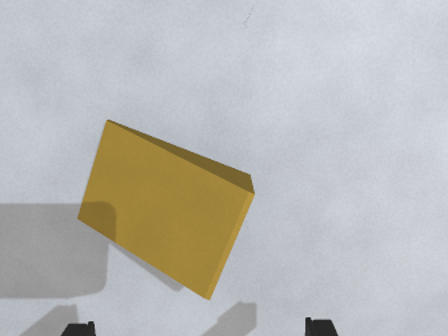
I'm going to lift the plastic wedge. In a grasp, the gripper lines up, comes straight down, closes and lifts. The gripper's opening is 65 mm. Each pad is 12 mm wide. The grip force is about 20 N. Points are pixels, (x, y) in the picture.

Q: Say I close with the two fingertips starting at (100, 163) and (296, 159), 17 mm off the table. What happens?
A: It slips out of the fingers as they lift.
